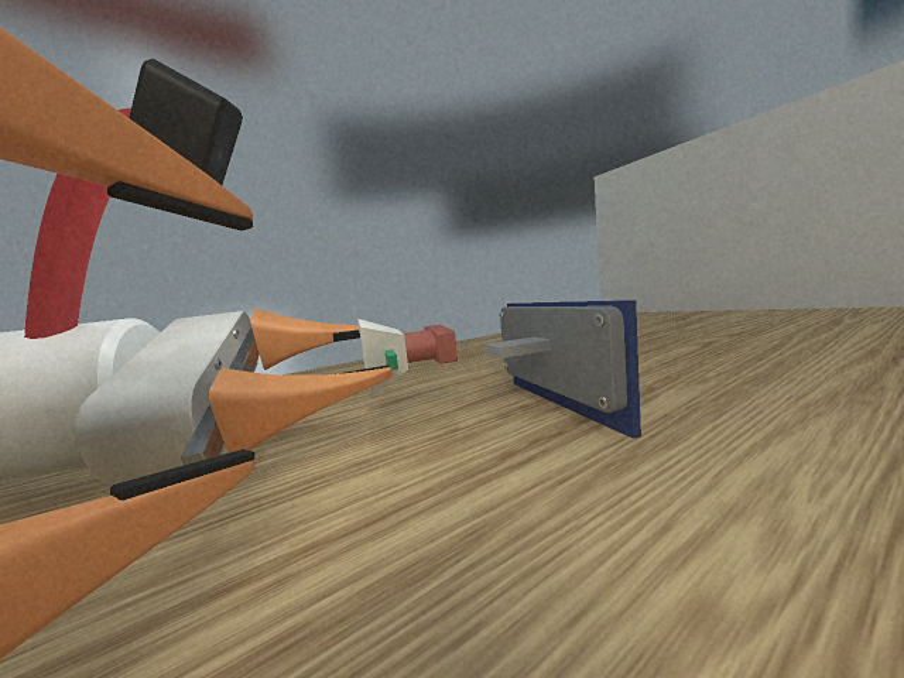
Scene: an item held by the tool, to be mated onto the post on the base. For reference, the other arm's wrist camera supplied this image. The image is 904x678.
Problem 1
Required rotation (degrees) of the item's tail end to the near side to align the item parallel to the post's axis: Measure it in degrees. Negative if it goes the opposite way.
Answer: +1
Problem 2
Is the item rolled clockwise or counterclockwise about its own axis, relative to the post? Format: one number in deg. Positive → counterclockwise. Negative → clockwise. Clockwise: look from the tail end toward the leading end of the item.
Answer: -4
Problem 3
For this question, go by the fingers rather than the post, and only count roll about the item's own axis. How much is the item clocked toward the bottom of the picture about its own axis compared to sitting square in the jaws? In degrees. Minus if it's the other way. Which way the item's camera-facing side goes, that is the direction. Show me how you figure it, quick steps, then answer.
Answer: Across its leading end, its midline runs from [446, 327] to [449, 355]
Square in the fingers, that would run from [448, 327] to [448, 354]
So it's rolled about 14° toward the top of the picture
Answer: -14
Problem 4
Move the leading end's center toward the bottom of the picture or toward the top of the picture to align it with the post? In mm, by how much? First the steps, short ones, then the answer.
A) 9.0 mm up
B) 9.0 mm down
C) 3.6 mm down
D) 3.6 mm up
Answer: Leading end at [448, 341], post at [491, 351]
Gap along the axis ≈ 23.1 mm
Pushed straight on, it lands at [485, 336]
Its miss has a component of 15.4 px toward the top of the picture
Scale that way ≈ 1.72 px/mm
Offset = 15.4 / 1.72 = 9.0 mm
Answer: B
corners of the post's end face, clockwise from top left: [484, 344], [498, 347], [499, 358], [485, 354]
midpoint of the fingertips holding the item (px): [383, 348]
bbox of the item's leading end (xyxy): [439, 324, 457, 361]
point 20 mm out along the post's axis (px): [458, 356]
